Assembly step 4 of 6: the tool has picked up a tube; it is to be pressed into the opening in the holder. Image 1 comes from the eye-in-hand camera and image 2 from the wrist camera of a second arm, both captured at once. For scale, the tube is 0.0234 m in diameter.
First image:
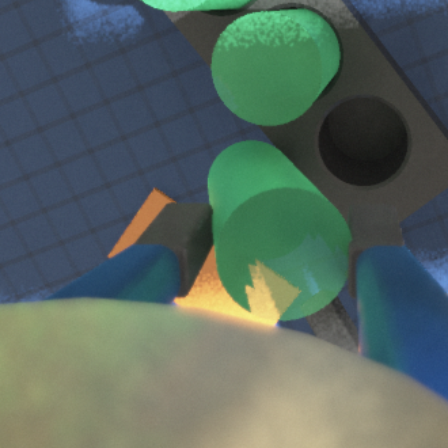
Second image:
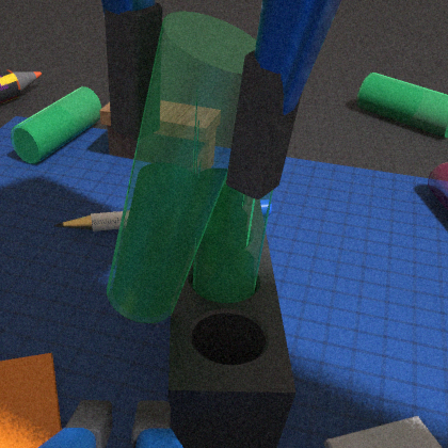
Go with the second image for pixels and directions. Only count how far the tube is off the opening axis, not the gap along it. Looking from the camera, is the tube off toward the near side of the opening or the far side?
Far side

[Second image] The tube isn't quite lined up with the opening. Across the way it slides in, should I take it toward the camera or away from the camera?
toward

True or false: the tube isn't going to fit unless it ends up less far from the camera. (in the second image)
True

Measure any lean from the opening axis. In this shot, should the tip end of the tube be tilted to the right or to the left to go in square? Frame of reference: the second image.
It should be tilted to the right.

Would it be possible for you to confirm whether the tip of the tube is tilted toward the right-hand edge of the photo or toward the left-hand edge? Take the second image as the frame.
It is tilted toward the left-hand edge.

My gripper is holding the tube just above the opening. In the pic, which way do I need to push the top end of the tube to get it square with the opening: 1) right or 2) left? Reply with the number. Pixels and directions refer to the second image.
2

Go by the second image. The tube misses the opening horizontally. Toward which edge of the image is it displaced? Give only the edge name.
left

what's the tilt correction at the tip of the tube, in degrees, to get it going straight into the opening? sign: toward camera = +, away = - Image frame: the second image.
+6°
